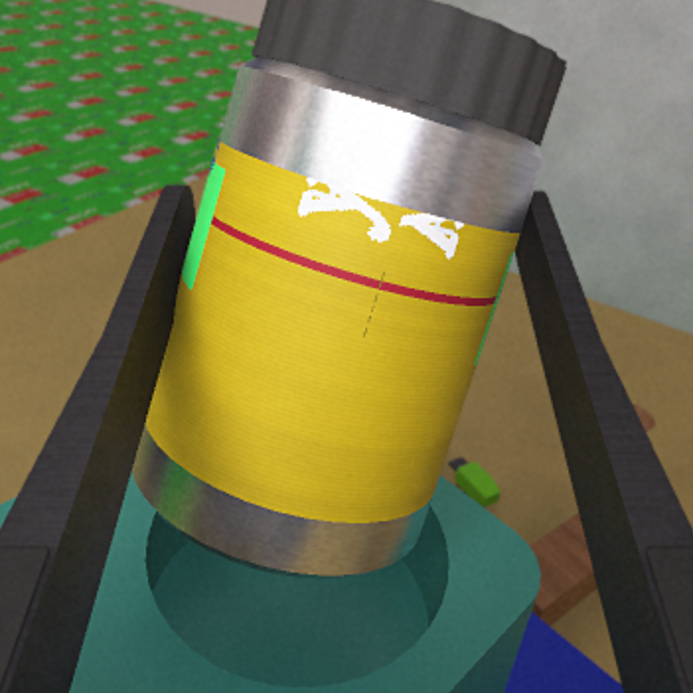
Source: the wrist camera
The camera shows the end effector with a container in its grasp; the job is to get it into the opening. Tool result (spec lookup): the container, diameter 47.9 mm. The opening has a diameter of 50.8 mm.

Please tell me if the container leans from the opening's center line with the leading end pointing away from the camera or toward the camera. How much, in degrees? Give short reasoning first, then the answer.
If it were straight, the container would be seen about 45° from end-on
It's seen about 62° from end-on
Its top leans 62 - 45 = 17° away from the camera, so its leading end points toward the camera
Answer: toward, 17°
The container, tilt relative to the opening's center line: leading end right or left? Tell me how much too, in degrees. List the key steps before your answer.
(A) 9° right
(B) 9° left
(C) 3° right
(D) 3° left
Leading end at (277, 490)
50 mm back along its center line: (366, 198)
If it were straight, that would be at (311, 213)
The difference has a component of 54.3 px right
At about 6.89 px/mm, that's 54.3 / 6.89 = 7.9 mm
Its top leans asin(7.9 / 50) = 9° that way, so its leading end points left
Answer: B
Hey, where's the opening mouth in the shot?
(301, 539)
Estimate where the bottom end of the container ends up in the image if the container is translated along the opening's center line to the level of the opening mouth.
(271, 538)
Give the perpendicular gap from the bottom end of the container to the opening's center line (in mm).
5.1 mm
